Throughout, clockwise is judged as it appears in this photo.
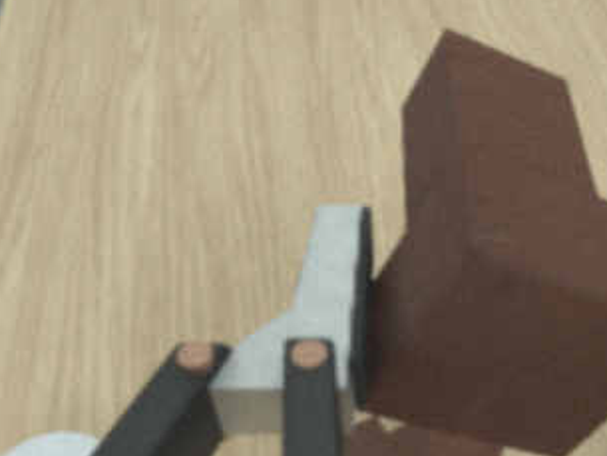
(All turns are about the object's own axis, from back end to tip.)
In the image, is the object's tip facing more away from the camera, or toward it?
Away
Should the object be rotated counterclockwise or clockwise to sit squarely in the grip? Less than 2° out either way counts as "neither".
Counterclockwise
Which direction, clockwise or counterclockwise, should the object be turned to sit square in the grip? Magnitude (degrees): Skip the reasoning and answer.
27° counterclockwise
